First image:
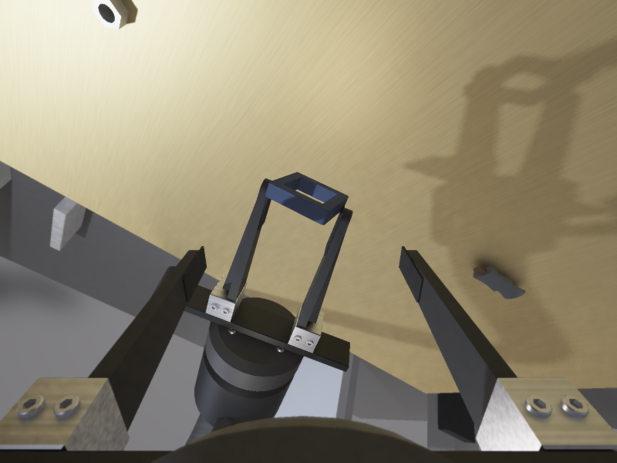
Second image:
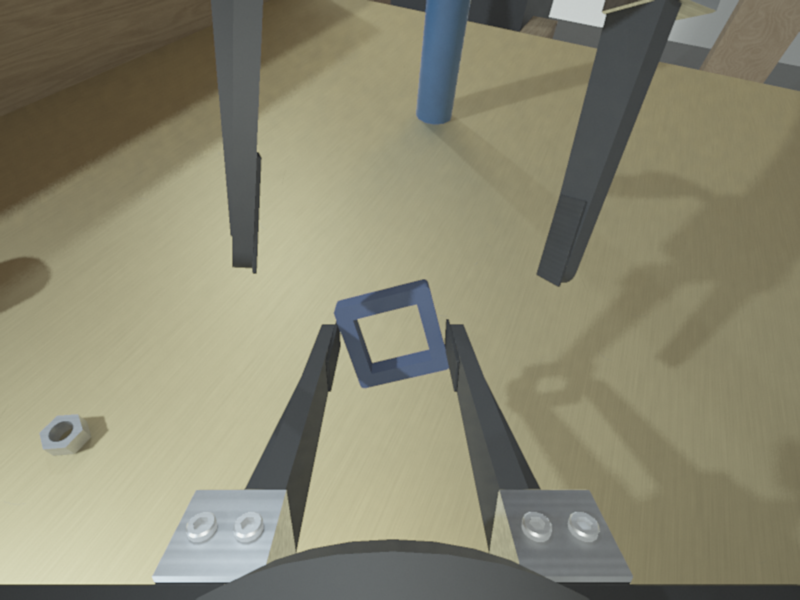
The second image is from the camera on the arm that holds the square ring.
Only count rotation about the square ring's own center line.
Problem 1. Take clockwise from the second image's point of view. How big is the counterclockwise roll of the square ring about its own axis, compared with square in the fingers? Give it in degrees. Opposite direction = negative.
15.3

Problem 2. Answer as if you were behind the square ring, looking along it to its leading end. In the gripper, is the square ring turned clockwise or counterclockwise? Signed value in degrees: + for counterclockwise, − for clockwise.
15.3

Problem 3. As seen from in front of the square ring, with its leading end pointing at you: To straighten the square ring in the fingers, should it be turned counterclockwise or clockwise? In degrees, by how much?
counterclockwise, 15.3 deg

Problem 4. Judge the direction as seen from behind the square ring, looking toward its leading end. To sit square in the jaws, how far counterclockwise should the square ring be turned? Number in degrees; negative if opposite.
-15.3
